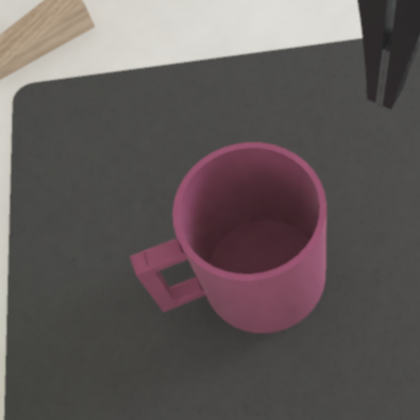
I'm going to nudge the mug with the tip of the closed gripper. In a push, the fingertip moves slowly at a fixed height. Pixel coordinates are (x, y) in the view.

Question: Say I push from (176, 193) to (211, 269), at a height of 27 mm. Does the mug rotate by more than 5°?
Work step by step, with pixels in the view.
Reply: In the view, it goes mostly down.
The center of mass is at (249, 252). Projected to the push's height, it's at (252, 262).
The push's line passes left of the center of mass.
Pushing down, left of the center of mass, turns it counterclockwise.
Answer: Yes.
